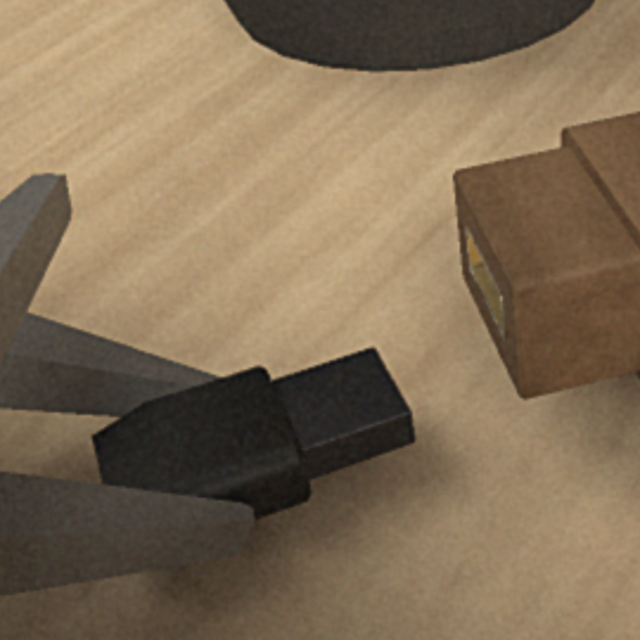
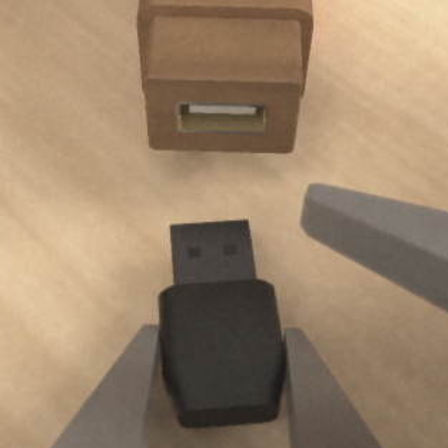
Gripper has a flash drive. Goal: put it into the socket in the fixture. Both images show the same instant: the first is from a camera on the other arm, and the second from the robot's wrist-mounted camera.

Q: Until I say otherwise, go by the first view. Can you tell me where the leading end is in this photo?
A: (395, 392)

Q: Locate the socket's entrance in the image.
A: (485, 281)

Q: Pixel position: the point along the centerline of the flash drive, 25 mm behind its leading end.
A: (164, 471)

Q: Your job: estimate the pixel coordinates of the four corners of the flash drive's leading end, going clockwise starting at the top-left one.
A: (374, 344), (412, 411), (417, 443), (379, 375)

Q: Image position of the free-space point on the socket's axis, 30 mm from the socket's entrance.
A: (192, 350)

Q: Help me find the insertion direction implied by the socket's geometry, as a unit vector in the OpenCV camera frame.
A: [0.96, -0.20, 0.21]

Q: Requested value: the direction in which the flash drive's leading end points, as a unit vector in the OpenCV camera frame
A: [0.92, -0.26, 0.30]

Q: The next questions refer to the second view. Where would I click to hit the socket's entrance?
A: (222, 118)

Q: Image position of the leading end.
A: (209, 229)

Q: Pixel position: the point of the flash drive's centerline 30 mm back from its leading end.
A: (228, 410)

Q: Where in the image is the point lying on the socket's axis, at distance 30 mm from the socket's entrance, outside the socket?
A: (216, 288)

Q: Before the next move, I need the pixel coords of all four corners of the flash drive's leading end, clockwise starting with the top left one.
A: (169, 223), (248, 218), (247, 236), (170, 241)

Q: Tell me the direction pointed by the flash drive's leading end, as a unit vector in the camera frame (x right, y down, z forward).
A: [-0.08, -0.84, 0.54]

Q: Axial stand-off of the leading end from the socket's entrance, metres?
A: 0.0105 m

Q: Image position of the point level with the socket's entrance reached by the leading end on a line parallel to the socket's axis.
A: (211, 177)

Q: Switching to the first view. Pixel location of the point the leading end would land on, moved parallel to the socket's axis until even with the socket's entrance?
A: (489, 369)

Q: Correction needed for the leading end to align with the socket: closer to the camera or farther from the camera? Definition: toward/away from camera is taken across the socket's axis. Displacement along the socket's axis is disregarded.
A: closer

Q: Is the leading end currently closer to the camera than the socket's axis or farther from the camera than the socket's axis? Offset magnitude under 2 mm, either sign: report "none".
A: farther

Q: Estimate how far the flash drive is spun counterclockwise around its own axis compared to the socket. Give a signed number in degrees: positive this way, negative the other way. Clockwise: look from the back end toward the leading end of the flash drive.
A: 1

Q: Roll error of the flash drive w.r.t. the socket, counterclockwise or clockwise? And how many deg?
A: counterclockwise, 1°

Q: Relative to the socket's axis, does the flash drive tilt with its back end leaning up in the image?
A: no

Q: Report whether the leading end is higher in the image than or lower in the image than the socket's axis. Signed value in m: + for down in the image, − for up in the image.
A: 0.0090

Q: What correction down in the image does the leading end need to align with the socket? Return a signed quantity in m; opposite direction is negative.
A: -0.0090

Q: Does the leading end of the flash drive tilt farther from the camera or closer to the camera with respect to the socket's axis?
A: farther

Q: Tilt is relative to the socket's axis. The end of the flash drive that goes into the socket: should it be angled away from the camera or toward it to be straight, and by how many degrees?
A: Toward the camera, 5°

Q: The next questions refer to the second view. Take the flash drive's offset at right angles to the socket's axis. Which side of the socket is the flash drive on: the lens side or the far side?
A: the far side
